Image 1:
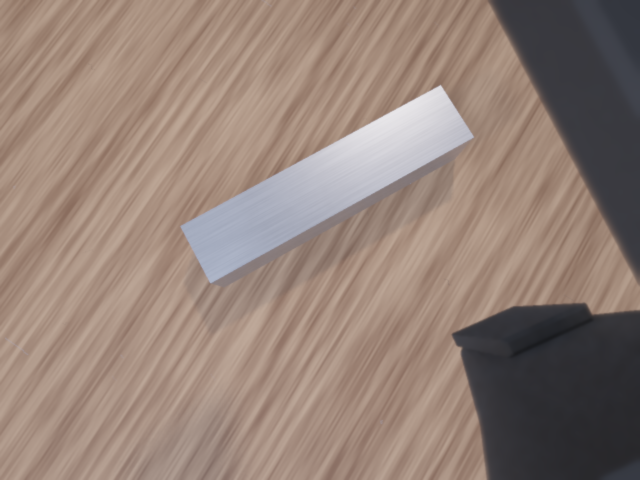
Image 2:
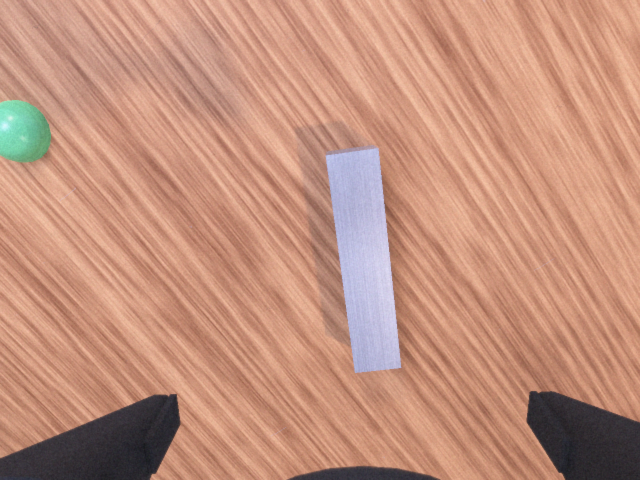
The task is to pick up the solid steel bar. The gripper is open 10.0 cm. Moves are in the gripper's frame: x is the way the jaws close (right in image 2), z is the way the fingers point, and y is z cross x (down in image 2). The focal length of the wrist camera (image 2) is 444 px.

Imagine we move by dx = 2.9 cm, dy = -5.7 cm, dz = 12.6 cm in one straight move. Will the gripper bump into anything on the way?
No
